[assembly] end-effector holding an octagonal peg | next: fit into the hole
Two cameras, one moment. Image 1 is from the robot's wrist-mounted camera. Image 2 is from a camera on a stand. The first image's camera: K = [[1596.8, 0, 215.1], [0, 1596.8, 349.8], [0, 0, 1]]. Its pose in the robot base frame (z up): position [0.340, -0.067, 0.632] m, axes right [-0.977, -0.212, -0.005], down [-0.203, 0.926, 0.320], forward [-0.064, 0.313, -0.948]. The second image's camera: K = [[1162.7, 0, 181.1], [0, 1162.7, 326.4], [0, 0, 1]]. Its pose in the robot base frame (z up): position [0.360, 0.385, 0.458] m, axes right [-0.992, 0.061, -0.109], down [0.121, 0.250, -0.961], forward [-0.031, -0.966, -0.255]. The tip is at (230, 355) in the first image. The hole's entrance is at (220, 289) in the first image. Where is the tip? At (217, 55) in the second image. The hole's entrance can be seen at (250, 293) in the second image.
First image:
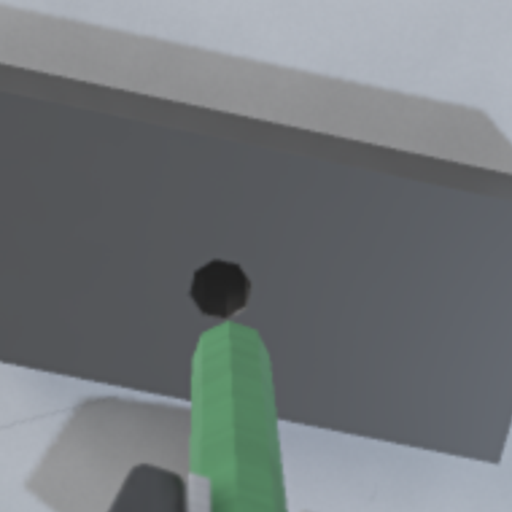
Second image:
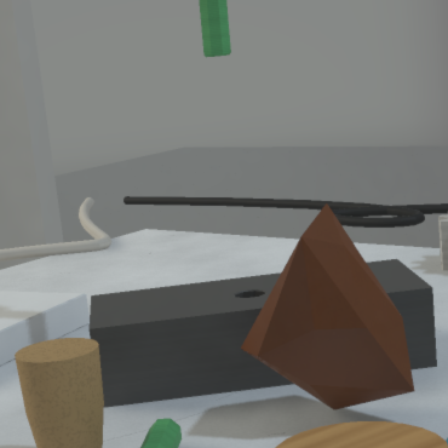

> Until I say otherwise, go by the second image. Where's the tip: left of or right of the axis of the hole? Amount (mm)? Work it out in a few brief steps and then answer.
Tip at (217, 55), hole at (250, 293)
Gap along the axis ≈ 77.3 mm
Pushed straight in, it lands at (240, 285)
Its miss has a component of 8.8 px left
Scale that way ≈ 2.96 px/mm
Offset = 8.8 / 2.96 = 3.0 mm
=> left, 3.0 mm
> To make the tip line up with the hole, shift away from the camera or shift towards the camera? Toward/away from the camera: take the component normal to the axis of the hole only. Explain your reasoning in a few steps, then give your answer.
The second image: tip at (217, 55), hole at (250, 293)
The first image: tip at (230, 355), hole at (220, 289)
Let g be the gap along the axis, d the offset away from the second image's camera, and s the offset to the right in the second image
s ≈ -3.0 mm
In the second image it looks 78.5 mm out along the axis: 0.97 g + 0.23 d = 78.5
In the first image it looks 8.2 mm out along the axis: 0.28 g - 0.92 d + 0.28 s = 8.2
Solving: g = 77.7 mm, d = 13.8 mm
=> towards
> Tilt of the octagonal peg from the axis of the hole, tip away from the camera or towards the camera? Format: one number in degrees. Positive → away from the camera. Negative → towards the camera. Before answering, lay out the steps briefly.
If it were straight, the octagonal peg would be seen about 88° from end-on
It's seen about 88° from end-on
Its back end leans 88 - 88 = 0°
=> 0
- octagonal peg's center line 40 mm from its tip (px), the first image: (236, 484)
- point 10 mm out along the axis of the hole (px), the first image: (220, 306)
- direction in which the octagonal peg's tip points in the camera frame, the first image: [-0.01, -0.32, 0.95]
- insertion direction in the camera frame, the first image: [0.00, -0.32, 0.95]
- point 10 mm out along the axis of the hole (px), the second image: (247, 264)
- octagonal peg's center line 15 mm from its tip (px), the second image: (213, 8)
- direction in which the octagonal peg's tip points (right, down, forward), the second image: [0.10, 0.96, 0.25]
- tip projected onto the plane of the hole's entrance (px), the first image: (228, 209)
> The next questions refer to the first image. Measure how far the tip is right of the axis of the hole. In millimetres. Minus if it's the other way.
+1.5
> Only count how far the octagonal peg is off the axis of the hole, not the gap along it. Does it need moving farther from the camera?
Yes.
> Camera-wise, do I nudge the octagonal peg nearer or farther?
farther
